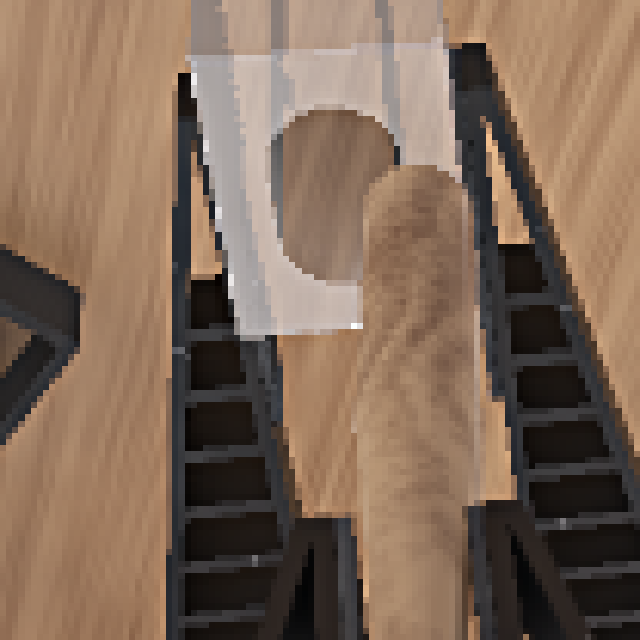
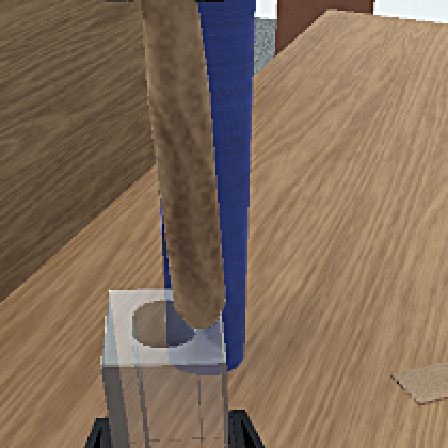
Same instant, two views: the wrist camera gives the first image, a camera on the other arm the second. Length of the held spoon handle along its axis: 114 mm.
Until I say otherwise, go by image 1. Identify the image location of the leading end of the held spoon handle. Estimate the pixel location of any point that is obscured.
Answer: (421, 220)

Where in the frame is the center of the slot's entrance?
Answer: (338, 197)

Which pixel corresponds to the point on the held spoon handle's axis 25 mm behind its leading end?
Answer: (420, 369)

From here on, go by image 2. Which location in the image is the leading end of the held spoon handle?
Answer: (201, 316)

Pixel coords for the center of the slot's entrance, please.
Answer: (163, 322)

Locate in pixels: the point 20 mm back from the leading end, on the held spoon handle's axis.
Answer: (190, 201)

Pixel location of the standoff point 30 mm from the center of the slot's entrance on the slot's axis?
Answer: (148, 147)

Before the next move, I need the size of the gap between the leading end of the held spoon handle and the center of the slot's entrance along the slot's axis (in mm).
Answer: 2.0

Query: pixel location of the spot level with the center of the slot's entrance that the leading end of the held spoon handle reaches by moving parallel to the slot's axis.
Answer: (202, 326)

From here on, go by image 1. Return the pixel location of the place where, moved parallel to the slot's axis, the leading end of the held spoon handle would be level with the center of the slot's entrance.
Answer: (420, 209)

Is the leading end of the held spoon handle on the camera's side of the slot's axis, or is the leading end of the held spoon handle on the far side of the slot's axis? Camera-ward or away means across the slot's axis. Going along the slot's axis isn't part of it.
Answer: Far side

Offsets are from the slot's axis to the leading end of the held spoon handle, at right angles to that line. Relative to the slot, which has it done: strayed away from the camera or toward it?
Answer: away

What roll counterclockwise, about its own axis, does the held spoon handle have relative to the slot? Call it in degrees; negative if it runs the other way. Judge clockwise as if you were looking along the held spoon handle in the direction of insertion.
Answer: -1

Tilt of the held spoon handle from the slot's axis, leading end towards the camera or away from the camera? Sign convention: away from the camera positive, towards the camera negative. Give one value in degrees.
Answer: 2

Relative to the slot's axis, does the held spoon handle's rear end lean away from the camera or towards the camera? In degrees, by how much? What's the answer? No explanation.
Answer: 2° towards

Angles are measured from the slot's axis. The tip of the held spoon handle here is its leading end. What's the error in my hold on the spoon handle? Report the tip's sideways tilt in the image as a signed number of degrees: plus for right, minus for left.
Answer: 3°

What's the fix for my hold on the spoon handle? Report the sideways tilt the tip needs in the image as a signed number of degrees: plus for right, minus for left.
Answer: -3°
